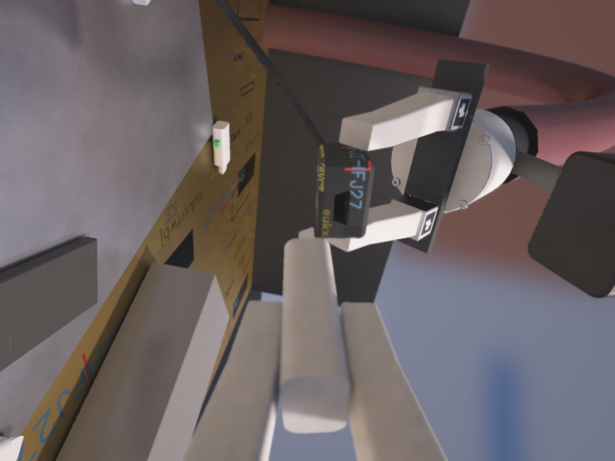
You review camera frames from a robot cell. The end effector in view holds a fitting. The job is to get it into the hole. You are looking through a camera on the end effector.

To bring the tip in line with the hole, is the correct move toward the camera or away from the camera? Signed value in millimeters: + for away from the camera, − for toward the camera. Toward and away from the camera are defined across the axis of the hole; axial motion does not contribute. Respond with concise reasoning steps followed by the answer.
Tip at (306, 240), hole at (341, 208)
Gap along the axis ≈ 7.6 mm
Pushed straight in, it lands at (306, 228)
Its miss has a component of 17.4 px away from the camera
Scale that way ≈ 2.45 px/mm
Offset = 17.4 / 2.45 = 7.1 mm
Final answer: -7.1
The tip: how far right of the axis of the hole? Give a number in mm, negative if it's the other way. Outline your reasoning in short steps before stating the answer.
Tip at (306, 240), hole at (341, 208)
Gap along the axis ≈ 7.6 mm
Pushed straight in, it lands at (306, 228)
Its miss has a component of 37.0 px left
Scale that way ≈ 2.83 px/mm
Offset = 37.0 / 2.83 = 13.1 mm
Final answer: -13.1
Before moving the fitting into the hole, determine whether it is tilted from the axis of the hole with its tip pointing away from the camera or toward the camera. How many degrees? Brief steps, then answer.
If it were straight, the fitting would be seen about 33° from end-on
It's seen about 35° from end-on
Its back end leans 35 - 33 = 2° away from the camera, so its tip points toward the camera
Final answer: 2 degrees toward
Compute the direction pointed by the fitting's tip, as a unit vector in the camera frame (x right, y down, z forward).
[-0.03, -0.56, 0.83]
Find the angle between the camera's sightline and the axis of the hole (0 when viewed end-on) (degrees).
29
